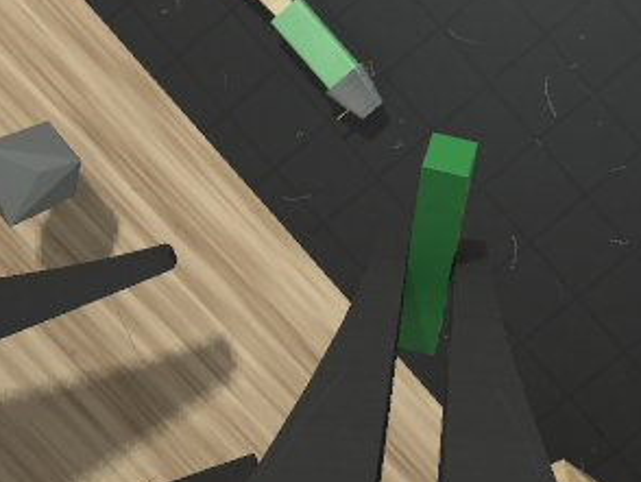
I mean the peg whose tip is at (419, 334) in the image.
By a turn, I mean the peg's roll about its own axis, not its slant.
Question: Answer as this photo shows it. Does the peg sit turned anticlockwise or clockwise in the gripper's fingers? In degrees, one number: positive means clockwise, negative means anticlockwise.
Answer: 9
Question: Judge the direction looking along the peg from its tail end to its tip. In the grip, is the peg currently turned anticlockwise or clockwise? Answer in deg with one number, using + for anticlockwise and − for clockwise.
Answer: -9
